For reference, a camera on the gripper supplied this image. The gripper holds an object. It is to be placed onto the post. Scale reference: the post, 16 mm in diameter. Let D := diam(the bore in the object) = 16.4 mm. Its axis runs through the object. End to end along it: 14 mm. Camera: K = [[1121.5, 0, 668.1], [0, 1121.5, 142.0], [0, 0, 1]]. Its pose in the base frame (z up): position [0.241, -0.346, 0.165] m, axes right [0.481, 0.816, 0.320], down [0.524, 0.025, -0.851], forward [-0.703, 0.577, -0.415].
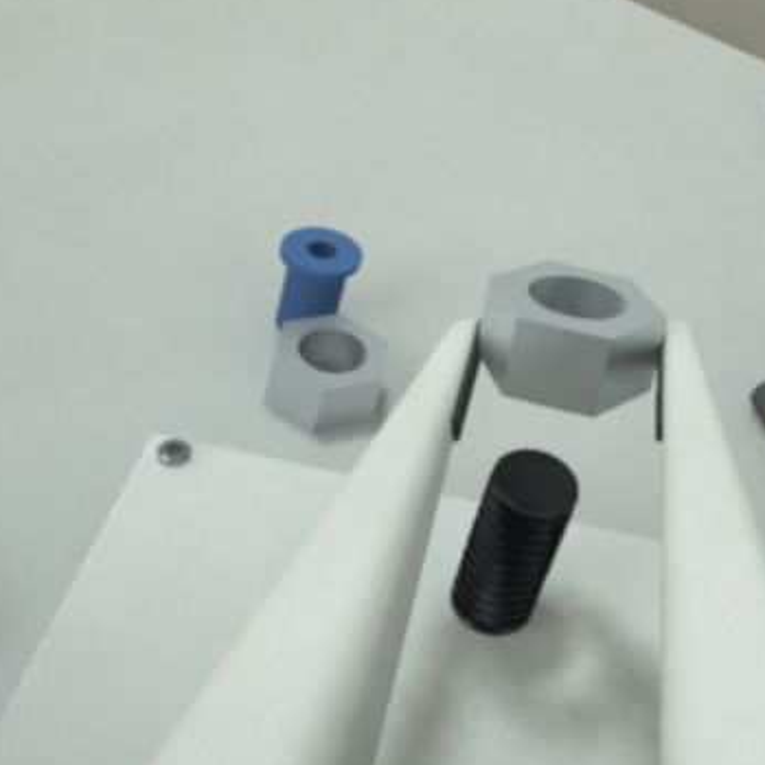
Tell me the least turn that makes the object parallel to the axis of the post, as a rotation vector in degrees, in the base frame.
[0, 13, 0]
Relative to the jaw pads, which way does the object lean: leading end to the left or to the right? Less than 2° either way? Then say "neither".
Left
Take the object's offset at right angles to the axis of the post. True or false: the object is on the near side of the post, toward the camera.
False
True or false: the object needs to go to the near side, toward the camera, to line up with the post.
True
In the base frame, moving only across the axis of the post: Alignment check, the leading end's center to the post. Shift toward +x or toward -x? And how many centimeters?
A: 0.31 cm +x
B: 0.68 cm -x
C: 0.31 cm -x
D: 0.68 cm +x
A
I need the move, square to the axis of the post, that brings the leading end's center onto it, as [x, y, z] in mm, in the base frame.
[3.1, 0.4, 0.0]
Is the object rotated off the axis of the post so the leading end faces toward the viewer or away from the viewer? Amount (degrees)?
10° toward
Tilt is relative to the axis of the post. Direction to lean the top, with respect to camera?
Toward the camera.
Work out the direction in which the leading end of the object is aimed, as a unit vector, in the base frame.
[0.22, 0.00, -0.98]
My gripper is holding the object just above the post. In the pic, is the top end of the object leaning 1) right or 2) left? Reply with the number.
2
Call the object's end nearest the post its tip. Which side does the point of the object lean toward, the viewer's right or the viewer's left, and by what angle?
The viewer's right, 8°
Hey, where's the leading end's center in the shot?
(562, 372)
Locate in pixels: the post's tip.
(536, 479)
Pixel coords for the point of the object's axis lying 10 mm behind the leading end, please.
(573, 317)
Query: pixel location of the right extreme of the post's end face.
(576, 494)
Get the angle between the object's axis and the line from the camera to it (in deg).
63
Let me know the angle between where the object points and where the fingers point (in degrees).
99
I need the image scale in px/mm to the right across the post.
5.8
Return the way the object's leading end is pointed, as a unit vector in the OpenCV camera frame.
[-0.21, 0.95, 0.25]
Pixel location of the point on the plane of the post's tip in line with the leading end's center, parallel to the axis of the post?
(527, 466)
